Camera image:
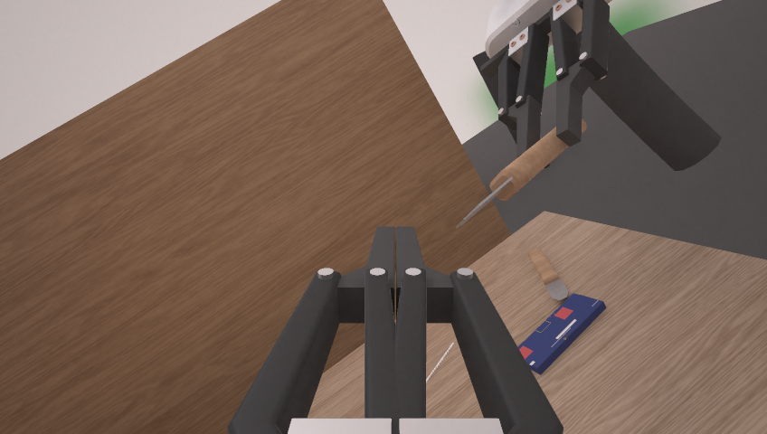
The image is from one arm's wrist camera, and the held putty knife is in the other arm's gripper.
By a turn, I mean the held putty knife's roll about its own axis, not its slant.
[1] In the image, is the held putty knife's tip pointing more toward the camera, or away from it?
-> Toward

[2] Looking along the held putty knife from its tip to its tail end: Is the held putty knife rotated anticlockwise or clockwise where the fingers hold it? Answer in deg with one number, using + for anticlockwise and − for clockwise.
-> 16.1

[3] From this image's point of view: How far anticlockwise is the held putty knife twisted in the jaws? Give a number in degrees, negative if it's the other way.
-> 16.1

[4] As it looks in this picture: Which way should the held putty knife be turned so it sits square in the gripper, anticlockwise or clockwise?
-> Clockwise
